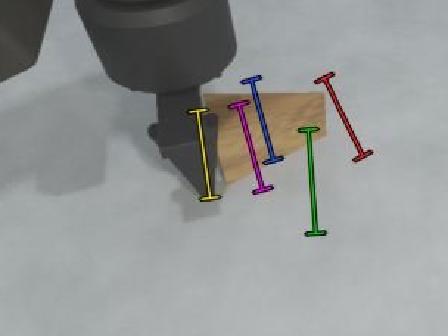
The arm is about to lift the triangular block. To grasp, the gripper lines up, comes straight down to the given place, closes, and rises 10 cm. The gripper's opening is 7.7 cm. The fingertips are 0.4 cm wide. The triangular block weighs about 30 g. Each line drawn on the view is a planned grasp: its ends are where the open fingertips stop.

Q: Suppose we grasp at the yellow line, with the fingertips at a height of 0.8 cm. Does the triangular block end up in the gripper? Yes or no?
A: No
